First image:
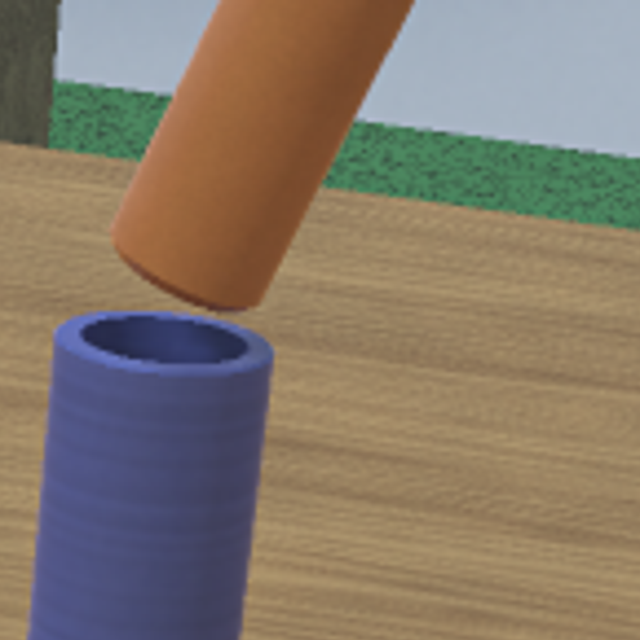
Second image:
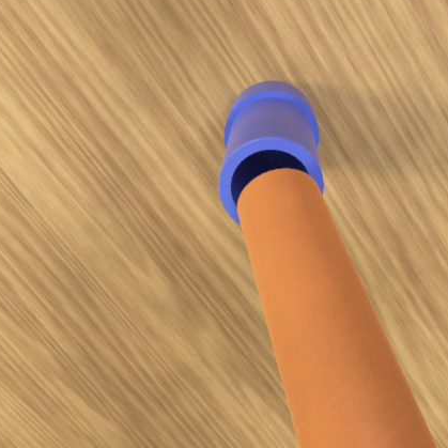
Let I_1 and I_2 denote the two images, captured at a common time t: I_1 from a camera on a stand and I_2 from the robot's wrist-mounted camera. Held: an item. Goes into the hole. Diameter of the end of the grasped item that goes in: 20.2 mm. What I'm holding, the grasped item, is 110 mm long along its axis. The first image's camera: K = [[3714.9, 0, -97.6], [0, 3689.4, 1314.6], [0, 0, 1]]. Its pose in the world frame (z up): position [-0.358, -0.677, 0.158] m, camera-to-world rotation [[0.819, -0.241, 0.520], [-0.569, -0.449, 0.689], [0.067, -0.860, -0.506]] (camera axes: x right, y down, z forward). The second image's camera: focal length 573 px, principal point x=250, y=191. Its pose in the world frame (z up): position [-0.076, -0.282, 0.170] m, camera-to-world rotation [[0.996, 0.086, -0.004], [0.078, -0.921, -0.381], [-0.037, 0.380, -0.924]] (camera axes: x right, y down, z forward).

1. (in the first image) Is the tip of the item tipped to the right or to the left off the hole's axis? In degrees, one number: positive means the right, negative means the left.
-20

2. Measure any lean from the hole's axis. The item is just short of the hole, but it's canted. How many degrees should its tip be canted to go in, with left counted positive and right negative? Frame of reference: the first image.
-20°

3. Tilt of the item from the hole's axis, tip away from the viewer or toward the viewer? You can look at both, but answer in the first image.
Away

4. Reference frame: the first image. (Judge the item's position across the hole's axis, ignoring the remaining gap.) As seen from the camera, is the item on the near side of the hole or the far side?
far

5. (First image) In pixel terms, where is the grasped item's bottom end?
x=179, y=276

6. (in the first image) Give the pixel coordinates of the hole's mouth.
x=164, y=340

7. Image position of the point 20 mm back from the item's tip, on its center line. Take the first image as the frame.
x=255, y=123

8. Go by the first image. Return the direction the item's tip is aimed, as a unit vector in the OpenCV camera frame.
[-0.40, 0.75, 0.52]

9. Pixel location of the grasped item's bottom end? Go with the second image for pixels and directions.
x=277, y=198

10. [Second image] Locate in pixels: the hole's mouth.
x=271, y=188

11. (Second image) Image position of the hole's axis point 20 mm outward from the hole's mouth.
x=270, y=222

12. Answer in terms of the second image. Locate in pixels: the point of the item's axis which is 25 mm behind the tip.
x=304, y=274

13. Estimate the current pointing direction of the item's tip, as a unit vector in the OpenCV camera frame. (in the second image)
[-0.18, -0.61, 0.77]

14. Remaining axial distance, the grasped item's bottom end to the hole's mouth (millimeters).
7 mm

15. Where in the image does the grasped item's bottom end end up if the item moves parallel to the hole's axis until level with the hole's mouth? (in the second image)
x=277, y=187

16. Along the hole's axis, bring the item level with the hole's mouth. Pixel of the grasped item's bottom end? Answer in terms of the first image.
x=172, y=337

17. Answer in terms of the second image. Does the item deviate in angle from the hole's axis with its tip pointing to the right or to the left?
Left

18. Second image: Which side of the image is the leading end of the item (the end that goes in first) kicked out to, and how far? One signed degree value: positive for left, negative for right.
12°

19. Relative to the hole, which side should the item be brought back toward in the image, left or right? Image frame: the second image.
Left
